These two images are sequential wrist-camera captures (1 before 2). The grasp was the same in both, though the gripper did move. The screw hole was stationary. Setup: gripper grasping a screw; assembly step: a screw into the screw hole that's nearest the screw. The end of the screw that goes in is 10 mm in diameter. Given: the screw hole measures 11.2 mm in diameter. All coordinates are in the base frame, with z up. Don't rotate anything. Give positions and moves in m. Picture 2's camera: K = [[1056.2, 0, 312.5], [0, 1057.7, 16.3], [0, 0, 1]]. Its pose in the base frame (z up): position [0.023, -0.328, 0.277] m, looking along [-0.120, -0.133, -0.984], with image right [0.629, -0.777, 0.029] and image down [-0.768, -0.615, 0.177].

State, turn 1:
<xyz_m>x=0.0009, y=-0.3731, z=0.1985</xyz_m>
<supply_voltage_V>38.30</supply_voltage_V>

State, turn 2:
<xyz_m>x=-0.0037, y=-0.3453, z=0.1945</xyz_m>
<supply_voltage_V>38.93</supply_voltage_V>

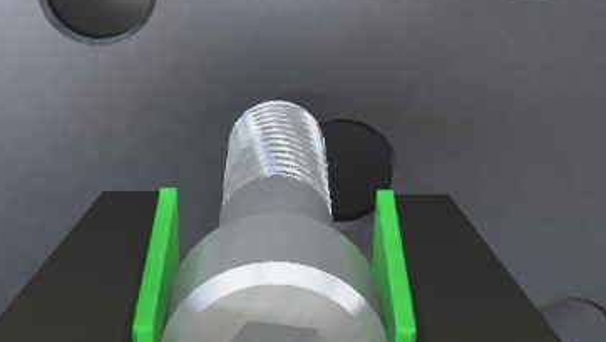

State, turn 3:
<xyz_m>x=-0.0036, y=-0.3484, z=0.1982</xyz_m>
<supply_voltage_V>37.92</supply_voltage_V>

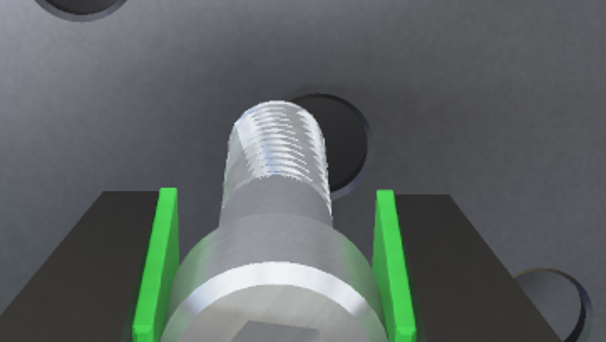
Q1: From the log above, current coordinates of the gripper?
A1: x=-0.0036, y=-0.3484, z=0.1982
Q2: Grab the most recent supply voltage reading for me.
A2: 37.92 V
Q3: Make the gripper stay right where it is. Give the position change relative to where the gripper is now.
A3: x=0.0000, y=0.0000, z=0.0000
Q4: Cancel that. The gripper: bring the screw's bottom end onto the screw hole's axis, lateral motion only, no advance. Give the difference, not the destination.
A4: x=0.0007, y=-0.0052, z=0.0000
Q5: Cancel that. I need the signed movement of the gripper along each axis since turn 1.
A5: x=-0.0045, y=0.0247, z=-0.0003
